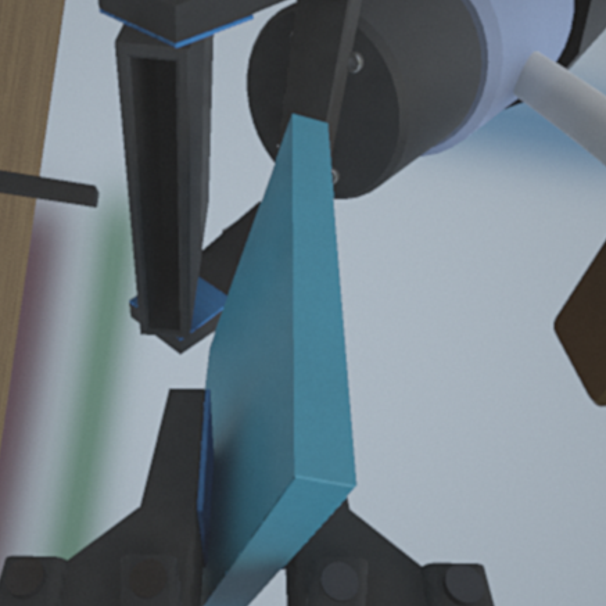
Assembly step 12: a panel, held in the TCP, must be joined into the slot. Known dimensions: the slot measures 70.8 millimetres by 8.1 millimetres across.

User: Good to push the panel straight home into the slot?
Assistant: No. Twist the panel 11° anticlockwise, as seen from its rear end. Shift the panel 22.2 mm to the left and 3.1 mm nearer to the camera. Then slide it straight in.
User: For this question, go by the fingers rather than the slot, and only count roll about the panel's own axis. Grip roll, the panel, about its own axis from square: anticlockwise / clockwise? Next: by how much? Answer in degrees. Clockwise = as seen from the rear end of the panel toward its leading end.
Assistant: Clockwise, 14°
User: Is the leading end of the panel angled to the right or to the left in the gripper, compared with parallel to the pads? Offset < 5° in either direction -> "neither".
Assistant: neither
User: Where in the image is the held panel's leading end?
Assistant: [257, 256]
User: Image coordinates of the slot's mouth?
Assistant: [159, 222]
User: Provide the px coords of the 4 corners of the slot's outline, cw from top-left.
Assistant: [129, 58], [175, 62], [179, 332], [149, 330]
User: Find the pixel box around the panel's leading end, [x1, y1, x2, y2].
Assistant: [209, 113, 327, 352]
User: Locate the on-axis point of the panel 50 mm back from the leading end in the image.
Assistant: [246, 460]
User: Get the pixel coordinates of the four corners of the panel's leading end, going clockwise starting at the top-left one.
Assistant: [292, 113], [327, 122], [233, 352], [209, 347]
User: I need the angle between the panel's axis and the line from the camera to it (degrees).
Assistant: 42°
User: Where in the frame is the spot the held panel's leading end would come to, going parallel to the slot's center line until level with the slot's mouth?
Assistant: [257, 247]
